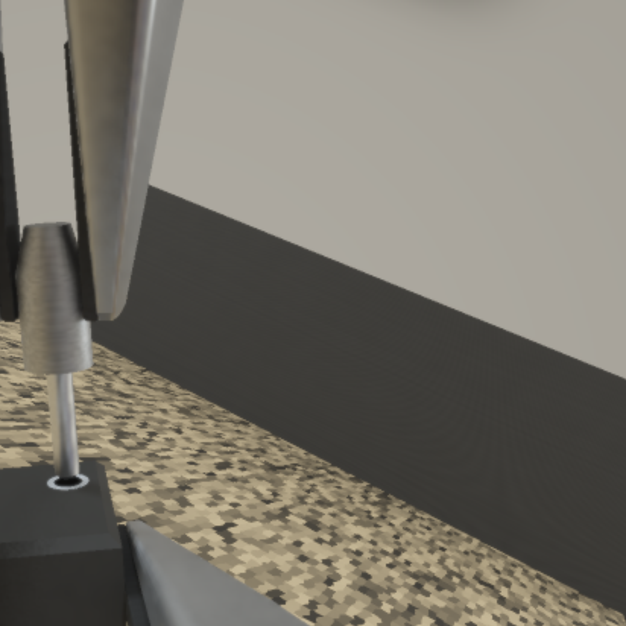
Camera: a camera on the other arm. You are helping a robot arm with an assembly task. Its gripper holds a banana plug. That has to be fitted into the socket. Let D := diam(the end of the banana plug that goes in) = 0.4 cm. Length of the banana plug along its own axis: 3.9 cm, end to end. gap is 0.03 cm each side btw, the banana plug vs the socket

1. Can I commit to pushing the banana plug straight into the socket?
Yes. It's lined up and straight, so slide it straight in.
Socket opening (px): (68, 481)
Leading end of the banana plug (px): (67, 475)
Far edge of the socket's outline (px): (67, 476)
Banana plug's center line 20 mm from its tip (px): (57, 353)
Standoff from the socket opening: 1.0 mm
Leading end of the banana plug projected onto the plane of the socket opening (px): (68, 481)
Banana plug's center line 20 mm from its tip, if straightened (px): (57, 353)
